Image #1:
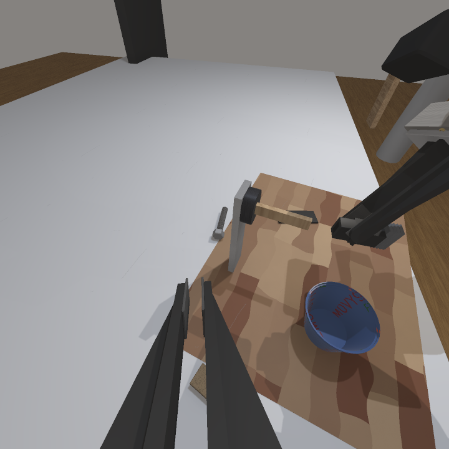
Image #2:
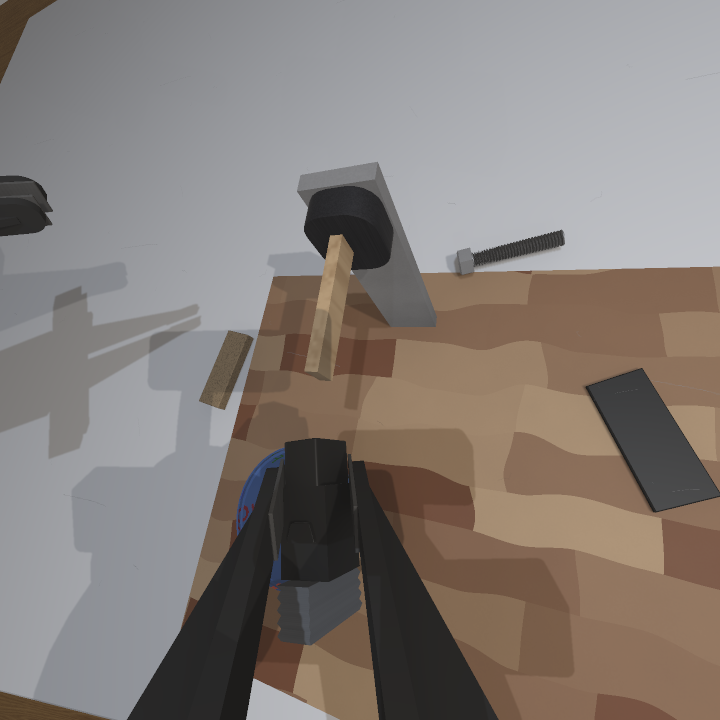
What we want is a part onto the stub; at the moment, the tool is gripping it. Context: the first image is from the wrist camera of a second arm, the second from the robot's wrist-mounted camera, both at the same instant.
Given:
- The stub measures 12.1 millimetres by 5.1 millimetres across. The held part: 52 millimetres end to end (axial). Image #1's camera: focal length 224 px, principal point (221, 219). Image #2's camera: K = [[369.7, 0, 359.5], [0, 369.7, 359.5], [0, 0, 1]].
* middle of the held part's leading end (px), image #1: (335, 227)
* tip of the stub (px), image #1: (310, 224)
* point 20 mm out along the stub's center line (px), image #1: (332, 231)
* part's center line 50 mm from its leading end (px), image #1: (391, 237)
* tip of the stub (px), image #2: (318, 376)
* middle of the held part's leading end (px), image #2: (316, 441)
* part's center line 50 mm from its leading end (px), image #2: (323, 617)
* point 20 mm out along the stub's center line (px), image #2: (308, 433)
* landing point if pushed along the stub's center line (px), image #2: (327, 375)
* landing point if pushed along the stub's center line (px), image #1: (311, 220)

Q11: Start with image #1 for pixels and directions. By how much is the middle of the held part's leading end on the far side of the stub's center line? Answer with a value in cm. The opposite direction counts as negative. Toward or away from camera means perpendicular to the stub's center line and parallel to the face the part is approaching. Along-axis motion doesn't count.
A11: 0.2

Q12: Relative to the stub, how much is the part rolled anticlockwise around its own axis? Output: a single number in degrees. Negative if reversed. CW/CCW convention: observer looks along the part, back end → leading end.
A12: 7.2

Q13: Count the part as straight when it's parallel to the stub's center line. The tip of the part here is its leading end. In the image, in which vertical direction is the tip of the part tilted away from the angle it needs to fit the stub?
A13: Down

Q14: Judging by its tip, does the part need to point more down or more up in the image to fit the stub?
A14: up

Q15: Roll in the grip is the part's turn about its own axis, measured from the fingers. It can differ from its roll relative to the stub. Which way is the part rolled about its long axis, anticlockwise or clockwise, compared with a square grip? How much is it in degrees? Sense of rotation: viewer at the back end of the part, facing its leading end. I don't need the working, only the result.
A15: anticlockwise, 30.5°

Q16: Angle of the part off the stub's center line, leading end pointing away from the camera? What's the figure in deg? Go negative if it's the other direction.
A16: -11.0

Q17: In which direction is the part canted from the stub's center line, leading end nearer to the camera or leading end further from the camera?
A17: nearer
